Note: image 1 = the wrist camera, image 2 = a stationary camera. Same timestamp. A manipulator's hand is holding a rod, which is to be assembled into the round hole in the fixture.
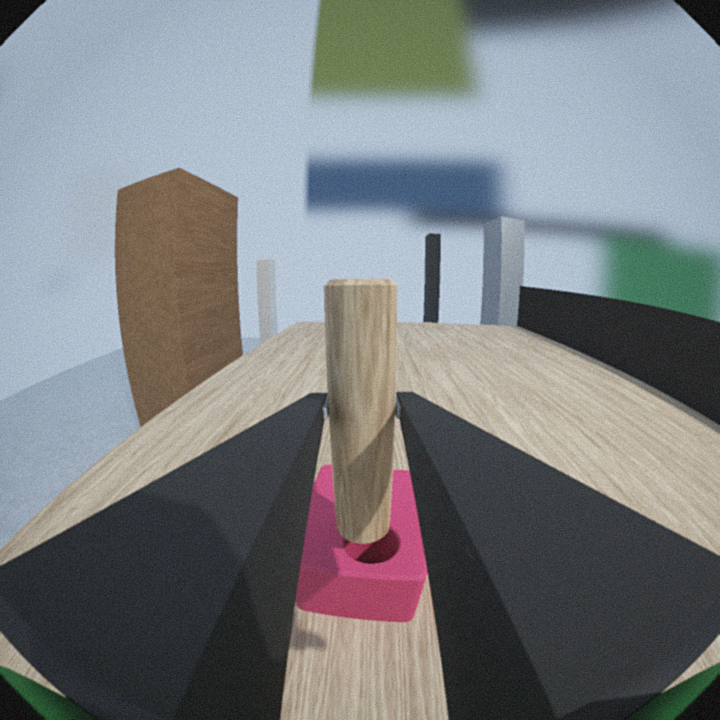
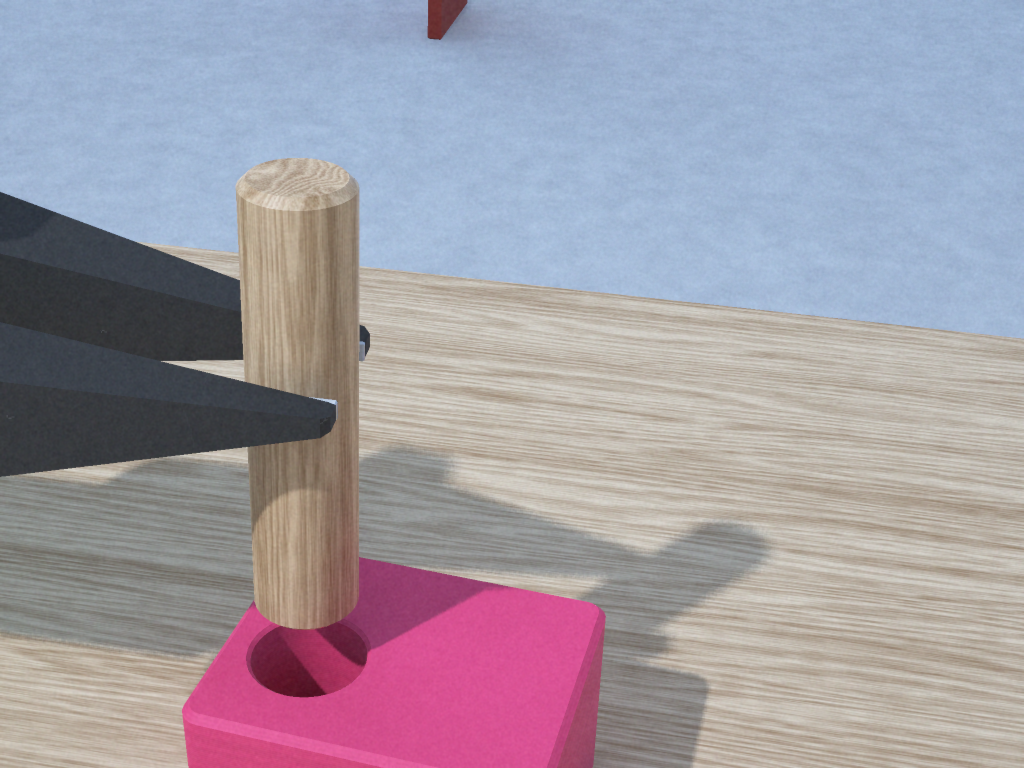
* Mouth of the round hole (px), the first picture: [371, 541]
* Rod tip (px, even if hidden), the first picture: [362, 526]
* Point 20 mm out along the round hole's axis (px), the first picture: [372, 514]
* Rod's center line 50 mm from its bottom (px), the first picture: [362, 435]
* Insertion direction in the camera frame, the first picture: [0.00, 0.96, 0.27]
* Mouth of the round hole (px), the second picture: [309, 653]
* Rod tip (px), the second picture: [307, 601]
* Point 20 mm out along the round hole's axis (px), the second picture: [305, 587]
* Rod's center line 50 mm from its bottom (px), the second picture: [303, 420]
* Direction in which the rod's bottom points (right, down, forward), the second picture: [-0.06, 0.86, 0.50]
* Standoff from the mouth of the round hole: 12.3 mm
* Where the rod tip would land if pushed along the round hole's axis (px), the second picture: [309, 642]
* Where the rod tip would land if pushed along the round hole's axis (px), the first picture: [362, 542]
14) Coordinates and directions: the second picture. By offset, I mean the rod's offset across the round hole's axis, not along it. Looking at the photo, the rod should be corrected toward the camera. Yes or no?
Yes
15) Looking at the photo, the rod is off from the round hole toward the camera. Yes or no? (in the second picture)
No
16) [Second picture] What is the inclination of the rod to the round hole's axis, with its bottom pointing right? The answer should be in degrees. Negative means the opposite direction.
-1
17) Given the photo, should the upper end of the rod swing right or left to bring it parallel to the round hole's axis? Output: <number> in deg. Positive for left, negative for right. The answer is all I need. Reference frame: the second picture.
+1
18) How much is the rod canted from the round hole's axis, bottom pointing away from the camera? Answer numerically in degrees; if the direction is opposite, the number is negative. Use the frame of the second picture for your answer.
0
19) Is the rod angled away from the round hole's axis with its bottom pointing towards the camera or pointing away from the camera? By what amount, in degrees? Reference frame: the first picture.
Towards, 1°
